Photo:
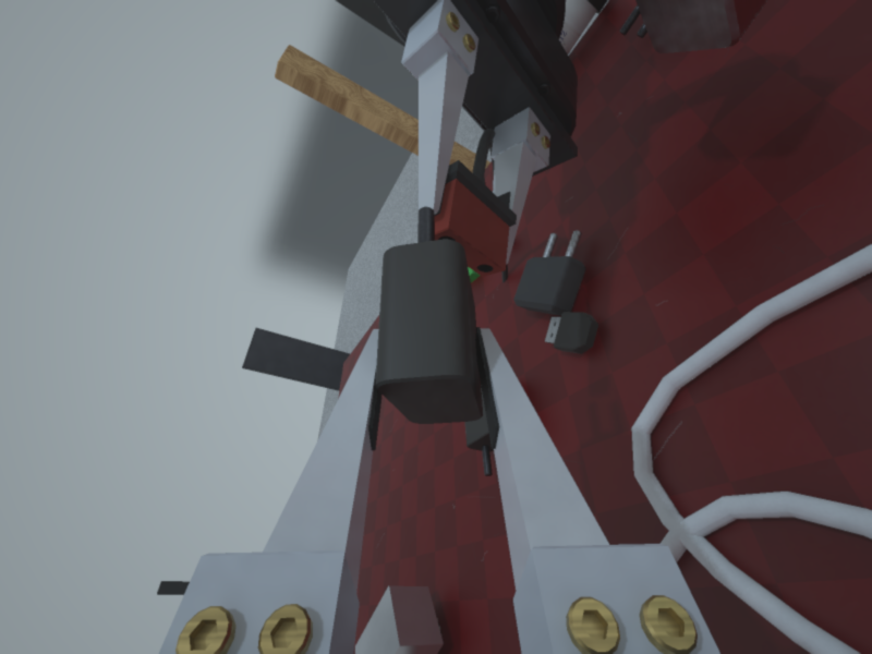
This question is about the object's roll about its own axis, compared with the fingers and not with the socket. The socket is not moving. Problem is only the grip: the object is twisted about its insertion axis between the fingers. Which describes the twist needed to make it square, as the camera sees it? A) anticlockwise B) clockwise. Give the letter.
B
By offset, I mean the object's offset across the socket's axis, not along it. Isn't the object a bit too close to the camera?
Yes
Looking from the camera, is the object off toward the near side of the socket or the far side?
Near side
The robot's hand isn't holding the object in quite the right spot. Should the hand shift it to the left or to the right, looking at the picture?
It should shift it to the right.
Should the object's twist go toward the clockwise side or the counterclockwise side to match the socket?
counterclockwise
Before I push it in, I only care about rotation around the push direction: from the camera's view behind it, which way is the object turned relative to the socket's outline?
Clockwise
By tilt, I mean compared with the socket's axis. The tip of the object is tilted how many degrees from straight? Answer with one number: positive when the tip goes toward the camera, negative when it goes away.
-9°
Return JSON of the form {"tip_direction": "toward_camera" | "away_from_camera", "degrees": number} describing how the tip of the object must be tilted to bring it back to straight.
{"tip_direction": "toward_camera", "degrees": 9}
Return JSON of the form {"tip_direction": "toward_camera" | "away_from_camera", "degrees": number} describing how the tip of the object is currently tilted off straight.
{"tip_direction": "away_from_camera", "degrees": 9}
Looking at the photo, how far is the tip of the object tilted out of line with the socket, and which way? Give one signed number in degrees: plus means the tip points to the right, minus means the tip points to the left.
-9°
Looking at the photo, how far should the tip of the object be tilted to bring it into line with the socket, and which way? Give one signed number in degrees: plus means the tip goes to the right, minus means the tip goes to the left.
9°
